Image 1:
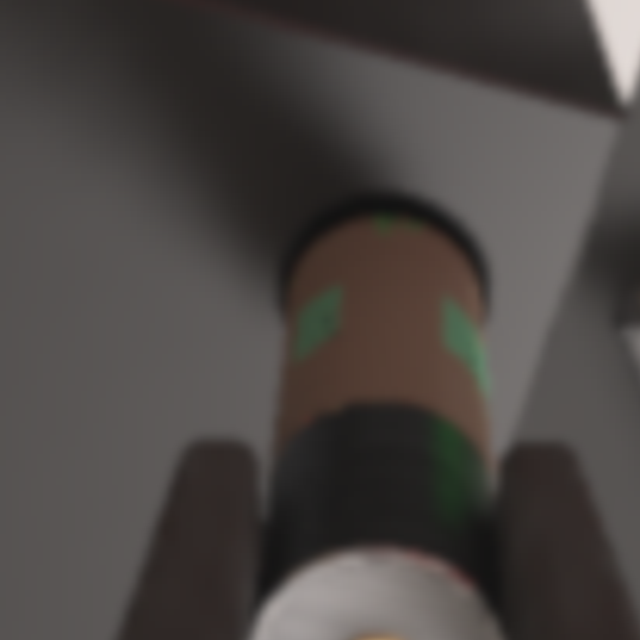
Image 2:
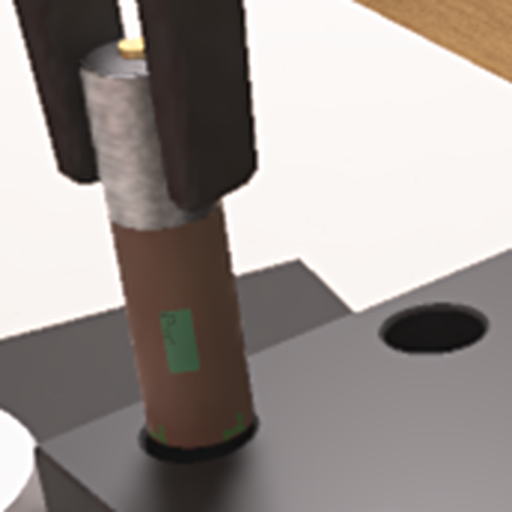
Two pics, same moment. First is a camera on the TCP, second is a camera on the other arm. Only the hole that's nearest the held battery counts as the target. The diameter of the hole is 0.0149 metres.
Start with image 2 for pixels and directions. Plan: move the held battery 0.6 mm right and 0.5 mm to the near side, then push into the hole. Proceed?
No. That move goes the wrong way. Shift the held battery 0.6 mm left and 0.5 mm to the near side. Then slide it straight in.
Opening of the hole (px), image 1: [383, 290]
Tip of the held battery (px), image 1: [384, 306]
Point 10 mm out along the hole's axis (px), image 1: [385, 345]
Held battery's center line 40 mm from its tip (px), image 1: [379, 576]
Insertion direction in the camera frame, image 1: [0.02, -0.33, 0.94]
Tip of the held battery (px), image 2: [201, 420]
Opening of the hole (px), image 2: [199, 430]
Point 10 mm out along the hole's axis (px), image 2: [187, 364]
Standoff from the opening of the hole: 1.1 mm
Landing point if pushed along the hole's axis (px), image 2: [202, 427]
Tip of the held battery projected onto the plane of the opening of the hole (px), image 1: [384, 300]
